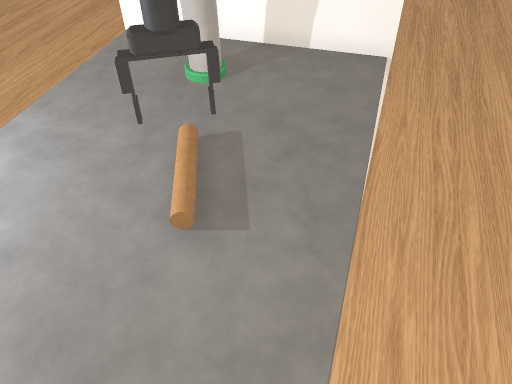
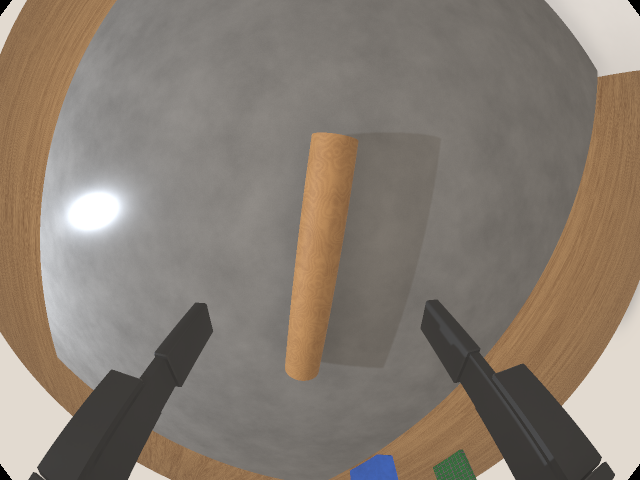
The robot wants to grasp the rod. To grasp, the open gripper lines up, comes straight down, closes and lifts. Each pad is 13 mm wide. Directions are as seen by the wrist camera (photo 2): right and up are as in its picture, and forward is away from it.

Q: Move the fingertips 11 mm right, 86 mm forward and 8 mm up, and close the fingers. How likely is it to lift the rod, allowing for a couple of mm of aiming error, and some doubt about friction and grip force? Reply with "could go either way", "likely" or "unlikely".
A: could go either way

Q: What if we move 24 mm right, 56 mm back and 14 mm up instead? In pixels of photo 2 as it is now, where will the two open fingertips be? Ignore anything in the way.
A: [196, 344] and [558, 310]

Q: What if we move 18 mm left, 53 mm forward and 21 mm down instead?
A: [221, 322] and [363, 323]

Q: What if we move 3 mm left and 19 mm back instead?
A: [185, 330] and [434, 329]

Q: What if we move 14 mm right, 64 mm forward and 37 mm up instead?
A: [267, 237] and [406, 236]

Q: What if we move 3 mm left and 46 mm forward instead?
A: [235, 296] and [389, 294]

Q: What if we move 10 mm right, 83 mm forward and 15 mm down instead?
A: [268, 305] and [391, 302]

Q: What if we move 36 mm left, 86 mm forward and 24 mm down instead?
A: [217, 311] and [333, 313]

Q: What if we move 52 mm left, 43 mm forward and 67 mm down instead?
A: [183, 376] and [312, 389]
